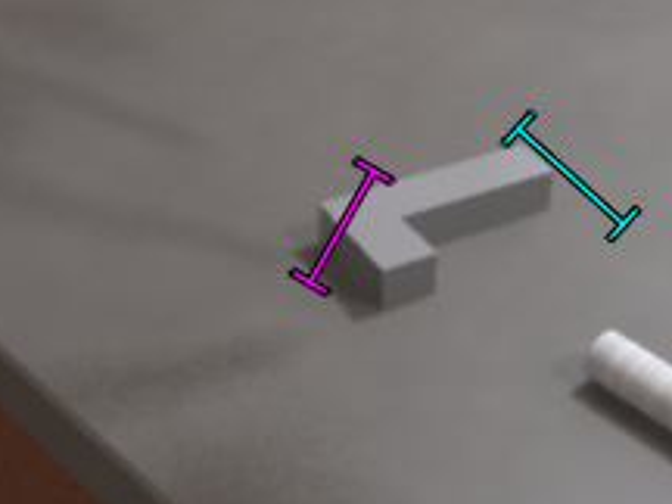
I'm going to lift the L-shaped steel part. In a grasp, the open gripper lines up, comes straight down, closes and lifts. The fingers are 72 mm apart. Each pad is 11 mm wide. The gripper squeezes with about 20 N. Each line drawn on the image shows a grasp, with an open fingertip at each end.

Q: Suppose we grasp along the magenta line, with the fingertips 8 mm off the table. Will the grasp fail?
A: Yes.
